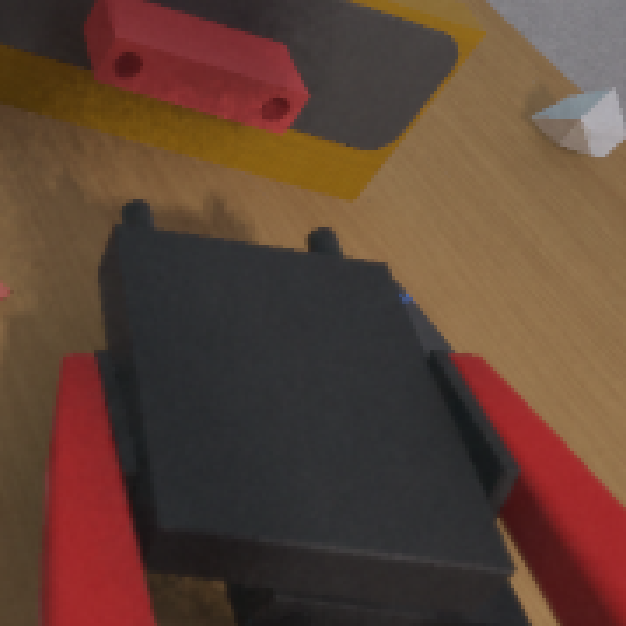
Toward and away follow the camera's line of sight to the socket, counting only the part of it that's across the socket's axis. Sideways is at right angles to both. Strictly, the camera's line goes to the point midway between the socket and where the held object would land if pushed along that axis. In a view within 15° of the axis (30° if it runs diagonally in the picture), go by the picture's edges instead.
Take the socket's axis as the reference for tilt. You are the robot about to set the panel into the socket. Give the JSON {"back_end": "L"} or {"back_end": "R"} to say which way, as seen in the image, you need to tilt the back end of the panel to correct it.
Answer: {"back_end": "R"}
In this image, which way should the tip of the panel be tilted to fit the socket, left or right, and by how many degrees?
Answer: Left, 2.1 degrees
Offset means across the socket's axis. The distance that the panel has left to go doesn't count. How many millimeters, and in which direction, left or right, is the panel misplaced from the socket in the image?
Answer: 3.5 mm, left
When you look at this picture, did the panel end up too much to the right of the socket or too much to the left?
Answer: left
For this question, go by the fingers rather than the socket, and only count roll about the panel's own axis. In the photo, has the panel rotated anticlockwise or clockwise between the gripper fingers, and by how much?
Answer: It has rotated 8.3° clockwise between the fingers.
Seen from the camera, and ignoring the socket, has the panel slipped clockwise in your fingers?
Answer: Yes
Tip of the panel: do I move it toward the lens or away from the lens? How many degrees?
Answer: Toward the lens, 2.3°
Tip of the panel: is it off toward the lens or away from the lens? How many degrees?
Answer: Away from the lens, 2.3°
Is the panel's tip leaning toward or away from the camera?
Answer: It's leaning away from the camera.
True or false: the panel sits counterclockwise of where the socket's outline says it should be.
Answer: True.
